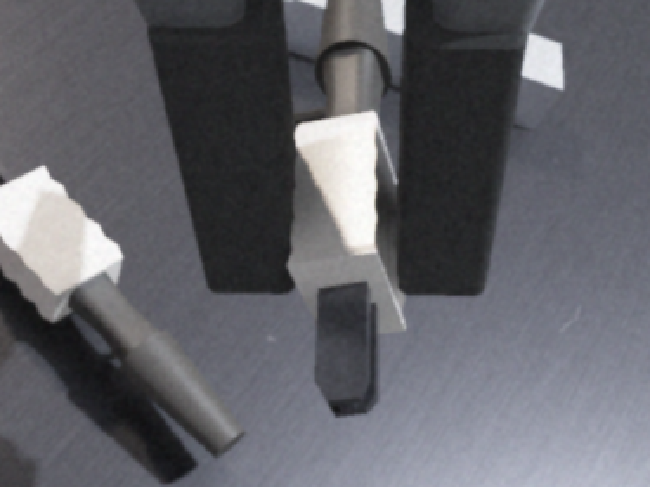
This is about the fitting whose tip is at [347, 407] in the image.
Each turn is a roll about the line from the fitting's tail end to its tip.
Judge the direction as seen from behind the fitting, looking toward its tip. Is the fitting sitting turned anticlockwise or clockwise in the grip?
Clockwise
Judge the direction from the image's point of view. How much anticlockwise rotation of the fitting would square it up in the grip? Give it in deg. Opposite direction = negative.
-14
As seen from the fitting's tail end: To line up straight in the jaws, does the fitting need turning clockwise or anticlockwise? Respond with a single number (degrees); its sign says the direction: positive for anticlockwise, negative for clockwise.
14
